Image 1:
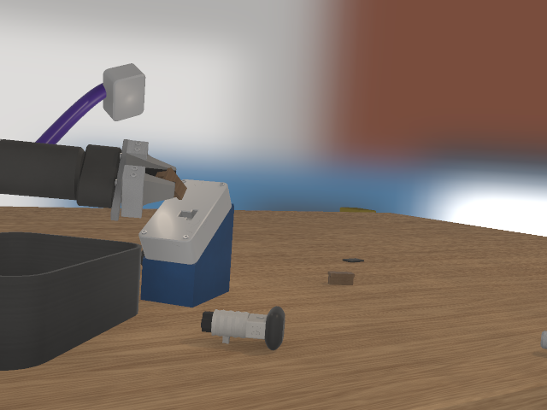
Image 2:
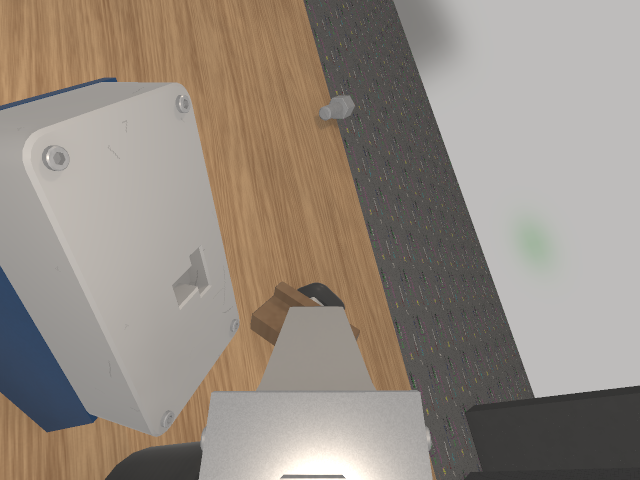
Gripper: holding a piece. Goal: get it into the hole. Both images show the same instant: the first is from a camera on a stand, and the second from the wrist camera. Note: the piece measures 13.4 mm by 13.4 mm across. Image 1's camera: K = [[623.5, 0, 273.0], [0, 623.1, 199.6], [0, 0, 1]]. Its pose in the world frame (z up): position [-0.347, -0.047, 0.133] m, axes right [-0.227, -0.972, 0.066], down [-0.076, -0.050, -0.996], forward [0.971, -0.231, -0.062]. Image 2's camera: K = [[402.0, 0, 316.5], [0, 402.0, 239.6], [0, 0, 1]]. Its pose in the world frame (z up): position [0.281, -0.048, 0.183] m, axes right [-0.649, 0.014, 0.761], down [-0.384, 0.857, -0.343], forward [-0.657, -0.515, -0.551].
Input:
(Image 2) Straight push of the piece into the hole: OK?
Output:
No. Swing the piece's tail end 21° up in the image, pivoting on its tip. Shift the piece 3.7 mm up in the image and 3.2 mm toward the camera. Then slide it straight in.
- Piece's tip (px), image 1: (178, 194)
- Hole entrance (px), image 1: (186, 214)
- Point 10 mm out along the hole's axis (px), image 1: (184, 205)
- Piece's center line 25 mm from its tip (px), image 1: (163, 175)
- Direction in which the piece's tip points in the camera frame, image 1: [0.41, 0.64, 0.65]
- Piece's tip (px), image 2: (265, 308)
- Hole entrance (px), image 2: (192, 281)
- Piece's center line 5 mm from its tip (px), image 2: (278, 316)
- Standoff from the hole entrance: 24.6 mm
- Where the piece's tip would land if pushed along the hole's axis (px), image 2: (195, 293)
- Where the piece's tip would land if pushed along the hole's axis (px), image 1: (184, 217)
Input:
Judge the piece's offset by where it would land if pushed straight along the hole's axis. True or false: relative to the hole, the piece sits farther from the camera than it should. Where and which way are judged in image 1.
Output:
False
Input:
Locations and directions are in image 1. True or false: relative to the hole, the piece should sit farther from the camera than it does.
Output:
True
